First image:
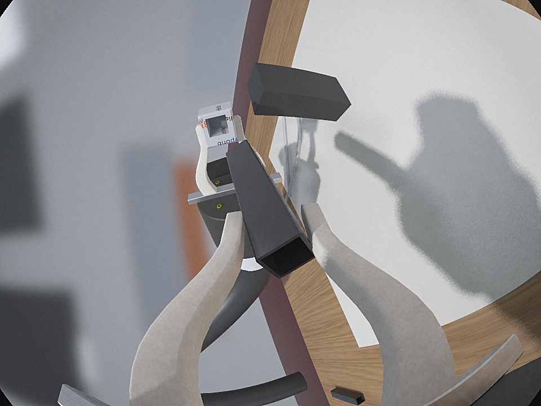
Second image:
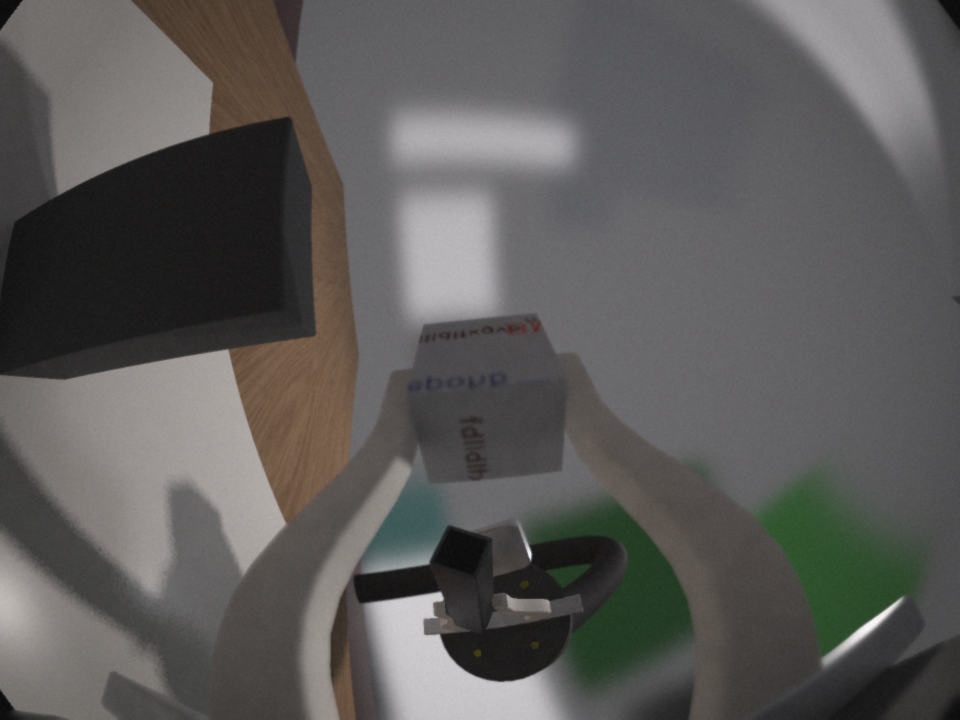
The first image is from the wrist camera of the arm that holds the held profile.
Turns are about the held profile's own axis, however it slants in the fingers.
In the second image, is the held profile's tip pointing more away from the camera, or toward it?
Toward
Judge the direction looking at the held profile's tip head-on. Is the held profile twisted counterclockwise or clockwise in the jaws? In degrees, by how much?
Clockwise, 24 deg
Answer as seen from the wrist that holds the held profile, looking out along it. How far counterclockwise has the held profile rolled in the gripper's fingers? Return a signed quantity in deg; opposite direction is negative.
24
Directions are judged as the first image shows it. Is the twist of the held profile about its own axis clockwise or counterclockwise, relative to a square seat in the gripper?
Counterclockwise
